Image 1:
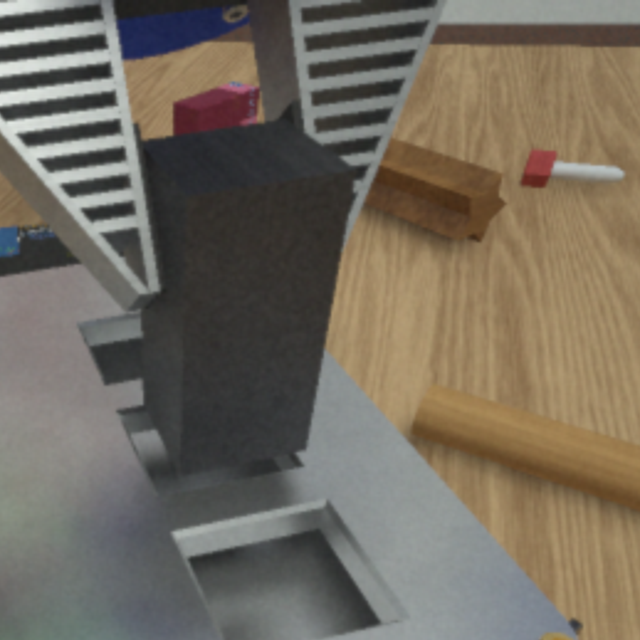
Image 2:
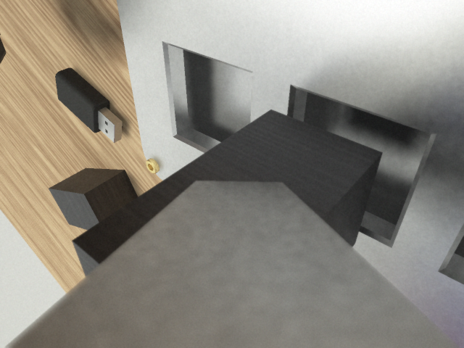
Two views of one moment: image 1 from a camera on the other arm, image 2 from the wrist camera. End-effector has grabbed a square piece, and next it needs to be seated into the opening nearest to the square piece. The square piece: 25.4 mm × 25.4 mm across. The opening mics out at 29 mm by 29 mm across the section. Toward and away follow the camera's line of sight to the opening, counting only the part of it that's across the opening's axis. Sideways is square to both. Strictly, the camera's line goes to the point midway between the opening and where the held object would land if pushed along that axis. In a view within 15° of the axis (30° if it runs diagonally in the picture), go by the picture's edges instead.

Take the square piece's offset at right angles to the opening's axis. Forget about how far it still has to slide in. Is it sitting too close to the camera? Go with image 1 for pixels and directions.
Yes
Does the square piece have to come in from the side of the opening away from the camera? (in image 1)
No
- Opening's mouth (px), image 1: (205, 436)
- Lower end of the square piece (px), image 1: (220, 425)
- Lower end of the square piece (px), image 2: (313, 177)
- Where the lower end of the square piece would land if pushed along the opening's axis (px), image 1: (219, 446)
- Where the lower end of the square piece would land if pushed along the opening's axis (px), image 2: (325, 166)
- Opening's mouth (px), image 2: (342, 168)
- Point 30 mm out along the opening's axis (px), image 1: (212, 299)
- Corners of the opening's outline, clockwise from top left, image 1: (121, 411), (245, 387), (298, 464), (158, 493)
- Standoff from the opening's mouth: 5.1 mm
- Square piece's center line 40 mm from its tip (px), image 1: (235, 218)
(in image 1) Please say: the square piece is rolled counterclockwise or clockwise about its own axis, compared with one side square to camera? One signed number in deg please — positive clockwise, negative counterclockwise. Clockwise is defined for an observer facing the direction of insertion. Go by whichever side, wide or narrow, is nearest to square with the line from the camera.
-22
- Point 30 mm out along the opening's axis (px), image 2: (263, 248)
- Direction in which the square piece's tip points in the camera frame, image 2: [0.64, -0.48, 0.60]
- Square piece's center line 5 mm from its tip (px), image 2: (302, 188)
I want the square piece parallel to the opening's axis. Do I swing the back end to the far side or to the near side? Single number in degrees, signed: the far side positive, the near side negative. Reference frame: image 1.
0
